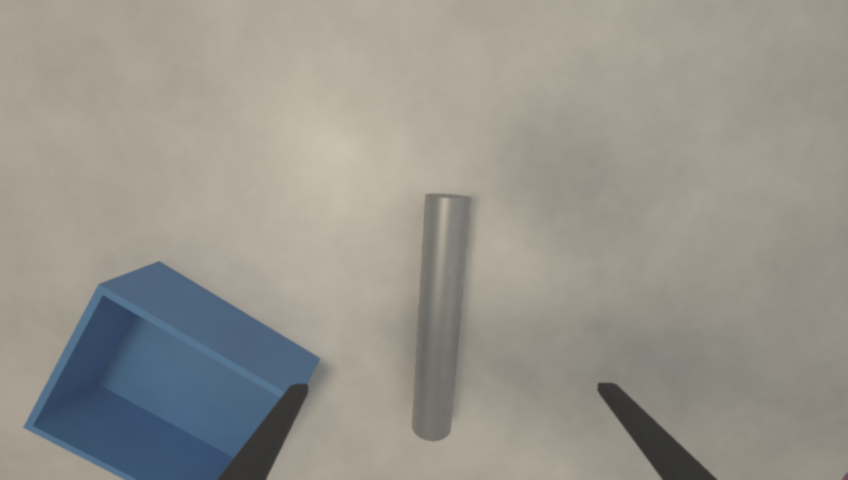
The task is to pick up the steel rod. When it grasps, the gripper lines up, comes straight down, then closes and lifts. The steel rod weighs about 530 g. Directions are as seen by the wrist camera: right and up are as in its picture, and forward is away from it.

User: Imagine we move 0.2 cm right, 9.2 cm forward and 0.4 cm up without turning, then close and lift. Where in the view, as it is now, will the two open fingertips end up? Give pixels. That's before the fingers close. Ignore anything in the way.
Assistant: [360, 319] and [527, 319]

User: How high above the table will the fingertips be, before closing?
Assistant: 0.2 cm

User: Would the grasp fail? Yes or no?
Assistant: No
